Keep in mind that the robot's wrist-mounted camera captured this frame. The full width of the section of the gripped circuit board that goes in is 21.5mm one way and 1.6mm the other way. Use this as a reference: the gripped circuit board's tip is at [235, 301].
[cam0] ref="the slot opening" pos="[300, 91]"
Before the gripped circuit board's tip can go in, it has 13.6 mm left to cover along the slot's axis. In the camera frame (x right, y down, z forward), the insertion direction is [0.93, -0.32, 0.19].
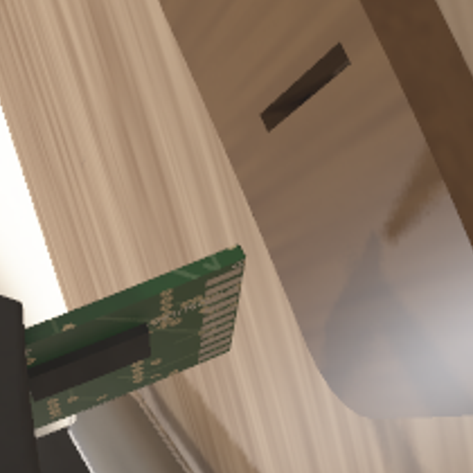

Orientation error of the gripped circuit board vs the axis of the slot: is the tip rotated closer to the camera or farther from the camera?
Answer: Closer
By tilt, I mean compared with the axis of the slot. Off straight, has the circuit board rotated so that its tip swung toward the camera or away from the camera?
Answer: Toward the camera
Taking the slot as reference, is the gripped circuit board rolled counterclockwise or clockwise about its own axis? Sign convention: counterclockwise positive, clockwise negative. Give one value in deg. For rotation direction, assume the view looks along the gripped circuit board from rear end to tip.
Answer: +23
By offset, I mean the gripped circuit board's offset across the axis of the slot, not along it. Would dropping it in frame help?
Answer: No
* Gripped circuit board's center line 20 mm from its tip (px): [47, 377]
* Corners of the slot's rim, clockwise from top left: [259, 114], [340, 41], [350, 63], [267, 133]
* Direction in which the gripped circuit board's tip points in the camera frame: [0.93, -0.34, 0.10]
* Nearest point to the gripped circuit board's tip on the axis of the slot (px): [184, 134]
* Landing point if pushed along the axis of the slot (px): [346, 252]
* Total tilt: 6 degrees
